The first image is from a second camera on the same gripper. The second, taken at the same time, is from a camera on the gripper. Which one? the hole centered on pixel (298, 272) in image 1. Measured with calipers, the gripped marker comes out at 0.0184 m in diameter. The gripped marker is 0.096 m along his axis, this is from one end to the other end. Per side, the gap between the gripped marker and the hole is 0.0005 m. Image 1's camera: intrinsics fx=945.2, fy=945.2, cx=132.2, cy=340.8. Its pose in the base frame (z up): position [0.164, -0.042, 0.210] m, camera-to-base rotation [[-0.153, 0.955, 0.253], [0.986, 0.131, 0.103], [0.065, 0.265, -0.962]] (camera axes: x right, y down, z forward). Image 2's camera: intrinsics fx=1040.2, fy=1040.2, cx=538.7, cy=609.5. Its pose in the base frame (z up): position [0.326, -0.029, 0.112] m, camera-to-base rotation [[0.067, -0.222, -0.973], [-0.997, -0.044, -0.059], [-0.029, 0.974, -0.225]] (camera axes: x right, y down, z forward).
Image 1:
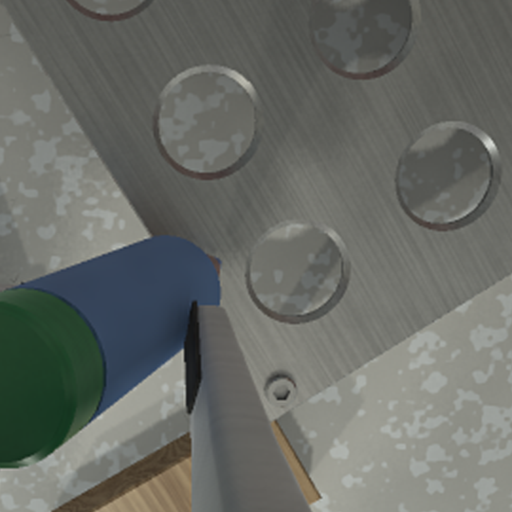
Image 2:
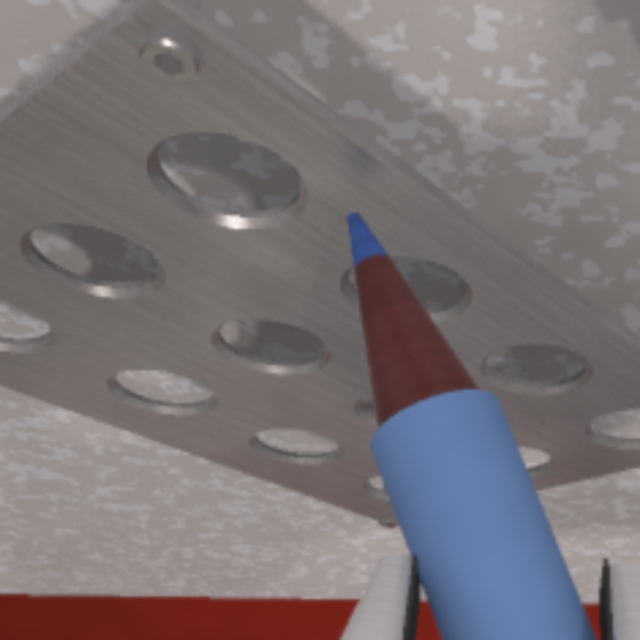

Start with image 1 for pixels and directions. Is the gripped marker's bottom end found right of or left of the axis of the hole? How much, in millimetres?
left, 17.3 mm
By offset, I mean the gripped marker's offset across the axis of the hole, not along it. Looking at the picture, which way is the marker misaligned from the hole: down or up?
Up
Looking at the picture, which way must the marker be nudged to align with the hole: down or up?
Down
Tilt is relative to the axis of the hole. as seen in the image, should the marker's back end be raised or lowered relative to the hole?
it should be lowered.
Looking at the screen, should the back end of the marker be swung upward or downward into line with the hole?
downward
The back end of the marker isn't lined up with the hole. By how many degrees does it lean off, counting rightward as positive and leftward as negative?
-22.8°
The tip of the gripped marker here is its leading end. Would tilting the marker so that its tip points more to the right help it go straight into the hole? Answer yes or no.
no
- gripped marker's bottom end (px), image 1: (216, 262)
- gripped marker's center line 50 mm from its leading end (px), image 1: (135, 308)
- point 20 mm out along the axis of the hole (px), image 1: (323, 293)
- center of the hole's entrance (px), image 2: (229, 184)
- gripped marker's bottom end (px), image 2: (353, 216)
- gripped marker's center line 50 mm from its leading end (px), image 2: (477, 533)
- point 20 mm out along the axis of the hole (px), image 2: (215, 313)
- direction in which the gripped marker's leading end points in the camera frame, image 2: [-0.36, -0.91, 0.20]
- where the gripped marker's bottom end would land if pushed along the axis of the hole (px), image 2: (355, 193)
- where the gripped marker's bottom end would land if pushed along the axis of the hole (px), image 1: (214, 259)
